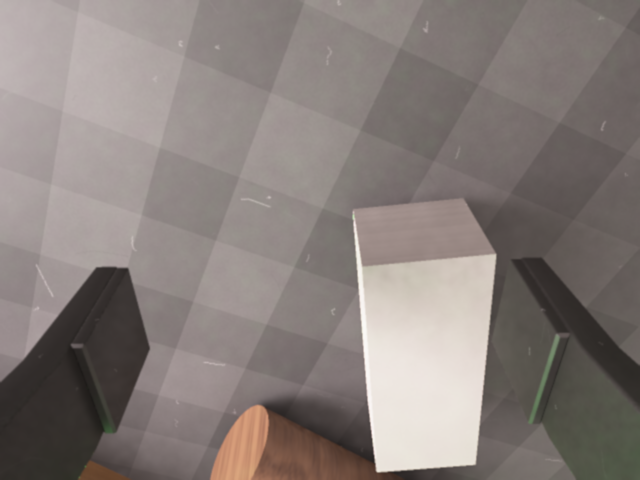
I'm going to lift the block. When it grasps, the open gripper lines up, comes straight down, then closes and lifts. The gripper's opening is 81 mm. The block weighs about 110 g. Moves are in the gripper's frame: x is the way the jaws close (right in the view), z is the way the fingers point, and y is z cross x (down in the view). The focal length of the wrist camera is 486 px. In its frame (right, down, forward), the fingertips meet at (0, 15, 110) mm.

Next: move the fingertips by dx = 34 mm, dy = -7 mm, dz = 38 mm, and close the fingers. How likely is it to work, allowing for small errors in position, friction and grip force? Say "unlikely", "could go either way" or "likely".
could go either way
